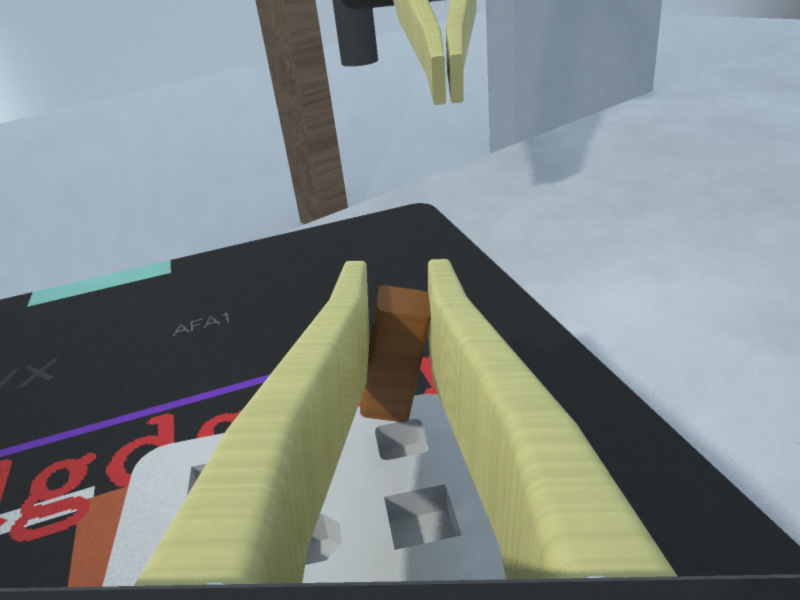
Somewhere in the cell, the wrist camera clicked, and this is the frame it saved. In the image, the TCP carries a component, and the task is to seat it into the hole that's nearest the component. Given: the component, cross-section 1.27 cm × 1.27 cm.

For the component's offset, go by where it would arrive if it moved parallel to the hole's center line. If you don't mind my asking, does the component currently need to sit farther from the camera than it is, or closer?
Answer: closer

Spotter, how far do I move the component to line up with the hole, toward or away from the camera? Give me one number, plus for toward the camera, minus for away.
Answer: +4.1 mm

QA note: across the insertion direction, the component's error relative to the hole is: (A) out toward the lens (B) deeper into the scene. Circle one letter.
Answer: B

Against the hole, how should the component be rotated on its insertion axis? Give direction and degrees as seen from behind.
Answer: Anticlockwise 10°

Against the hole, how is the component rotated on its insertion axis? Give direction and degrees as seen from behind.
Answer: Clockwise 10°

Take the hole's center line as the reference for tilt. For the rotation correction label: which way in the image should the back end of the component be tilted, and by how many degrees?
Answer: Left, 15°

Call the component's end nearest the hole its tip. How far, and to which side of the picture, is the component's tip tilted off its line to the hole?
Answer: 15° to the left

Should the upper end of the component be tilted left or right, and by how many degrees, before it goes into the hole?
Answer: Left, 15 degrees

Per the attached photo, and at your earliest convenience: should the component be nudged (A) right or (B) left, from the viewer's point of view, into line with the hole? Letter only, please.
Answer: A
